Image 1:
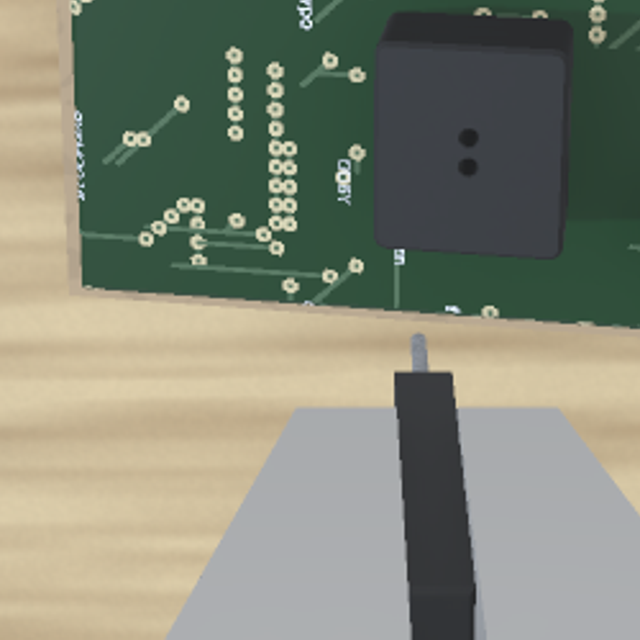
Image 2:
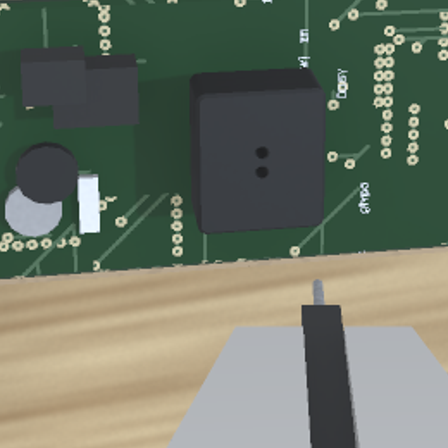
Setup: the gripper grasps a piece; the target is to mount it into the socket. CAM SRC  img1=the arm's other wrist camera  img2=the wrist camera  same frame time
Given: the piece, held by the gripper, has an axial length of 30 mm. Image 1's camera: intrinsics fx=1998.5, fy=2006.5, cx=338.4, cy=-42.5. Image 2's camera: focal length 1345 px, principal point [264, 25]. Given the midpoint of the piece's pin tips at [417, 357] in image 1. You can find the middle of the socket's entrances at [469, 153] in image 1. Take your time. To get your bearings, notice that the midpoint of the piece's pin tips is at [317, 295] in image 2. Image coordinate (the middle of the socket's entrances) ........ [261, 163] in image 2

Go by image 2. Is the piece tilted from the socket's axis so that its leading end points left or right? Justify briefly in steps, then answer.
Leading end at [317, 295]
20 mm back along its center line: [326, 414]
If it were straight, that would be at [364, 413]
The difference has a component of 35.4 px left
At about 12.14 px/mm, that's 35.4 / 12.14 = 2.9 mm
Its tail end leans asin(2.9 / 20) = 8° that way, so its leading end points right
=> right
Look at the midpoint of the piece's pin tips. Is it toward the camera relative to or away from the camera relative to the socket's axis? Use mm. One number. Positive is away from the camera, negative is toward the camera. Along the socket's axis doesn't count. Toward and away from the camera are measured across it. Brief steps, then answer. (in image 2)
Image 2: leading end at [317, 295], socket at [261, 163]
Image 1: leading end at [417, 357], socket at [469, 153]
Let g be the gap along the axis, d the offset away from image 2's camera, and s the offset to the right in image 2
s ≈ 0.3 mm
In image 2 it looks 13.8 mm out along the axis: 0.42 g + 0.91 d = 13.8
In image 1 it looks 13.6 mm out along the axis: 0.39 g - 0.78 d + 0.49 s = 13.6
Solving: g = 33.7 mm, d = -0.4 mm
=> -0.4
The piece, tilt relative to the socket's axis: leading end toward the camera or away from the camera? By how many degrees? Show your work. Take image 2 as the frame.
Leading end at [317, 295]
20 mm back along its center line: [326, 414]
If it were straight, that would be at [364, 413]
The difference has a component of 11.8 px toward the camera
At about 10.27 px/mm, that's 11.8 / 10.27 = 1.1 mm
Its tail end leans asin(1.1 / 20) = 3° that way, so its leading end points away from the camera
=> away, 3 degrees
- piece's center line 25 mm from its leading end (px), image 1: [436, 587]
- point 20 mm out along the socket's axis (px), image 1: [442, 259]
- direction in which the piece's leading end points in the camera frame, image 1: [0.00, -0.29, 0.96]
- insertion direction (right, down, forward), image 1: [0.16, -0.29, 0.95]
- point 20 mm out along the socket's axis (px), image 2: [291, 236]
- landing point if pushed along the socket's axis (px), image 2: [262, 159]
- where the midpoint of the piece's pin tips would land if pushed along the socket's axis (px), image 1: [467, 158]
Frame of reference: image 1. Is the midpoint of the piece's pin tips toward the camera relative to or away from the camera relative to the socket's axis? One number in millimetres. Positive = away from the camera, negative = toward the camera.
0.5
